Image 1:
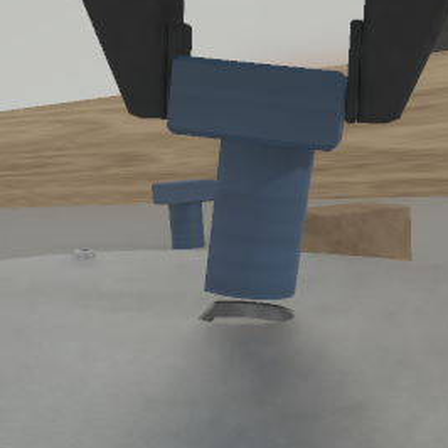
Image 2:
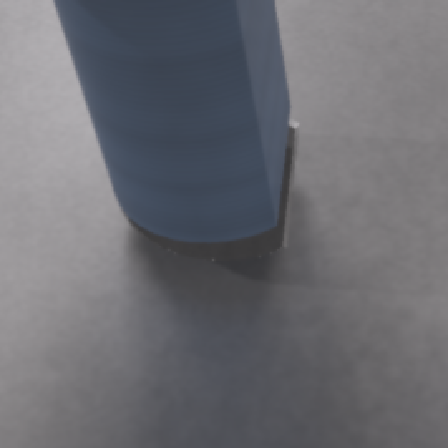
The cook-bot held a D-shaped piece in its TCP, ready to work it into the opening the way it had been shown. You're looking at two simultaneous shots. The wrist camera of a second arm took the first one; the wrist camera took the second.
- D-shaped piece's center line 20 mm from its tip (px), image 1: (254, 179)
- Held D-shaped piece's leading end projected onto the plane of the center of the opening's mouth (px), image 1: (240, 308)
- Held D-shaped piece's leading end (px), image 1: (241, 286)
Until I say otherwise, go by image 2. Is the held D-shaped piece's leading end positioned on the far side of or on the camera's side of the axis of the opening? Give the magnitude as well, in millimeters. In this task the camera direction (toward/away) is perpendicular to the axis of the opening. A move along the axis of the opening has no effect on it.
2.8 mm to the camera's side
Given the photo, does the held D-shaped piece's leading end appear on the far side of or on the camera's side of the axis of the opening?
Camera's side
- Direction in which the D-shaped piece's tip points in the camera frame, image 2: [0.07, 0.57, 0.82]
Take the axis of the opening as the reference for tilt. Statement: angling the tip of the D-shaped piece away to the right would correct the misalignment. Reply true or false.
false
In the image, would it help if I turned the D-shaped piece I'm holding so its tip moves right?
No
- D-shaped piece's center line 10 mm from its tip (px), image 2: (201, 71)
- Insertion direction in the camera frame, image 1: [-0.02, 0.97, 0.25]
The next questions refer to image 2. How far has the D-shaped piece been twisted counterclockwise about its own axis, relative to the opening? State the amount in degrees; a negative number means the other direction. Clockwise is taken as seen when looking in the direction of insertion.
0
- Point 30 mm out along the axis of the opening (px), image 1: (245, 146)
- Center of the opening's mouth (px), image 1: (239, 311)
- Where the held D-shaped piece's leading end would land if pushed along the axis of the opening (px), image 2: (225, 201)
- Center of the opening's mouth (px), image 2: (228, 180)
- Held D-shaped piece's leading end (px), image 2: (221, 165)
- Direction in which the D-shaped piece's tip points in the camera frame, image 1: [-0.10, 0.95, 0.28]
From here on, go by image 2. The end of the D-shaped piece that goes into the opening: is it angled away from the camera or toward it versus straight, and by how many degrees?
Toward the camera, 2°
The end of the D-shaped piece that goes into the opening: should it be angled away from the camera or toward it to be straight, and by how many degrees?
Away from the camera, 2°
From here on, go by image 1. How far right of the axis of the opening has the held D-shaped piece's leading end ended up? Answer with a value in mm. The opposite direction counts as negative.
0.3
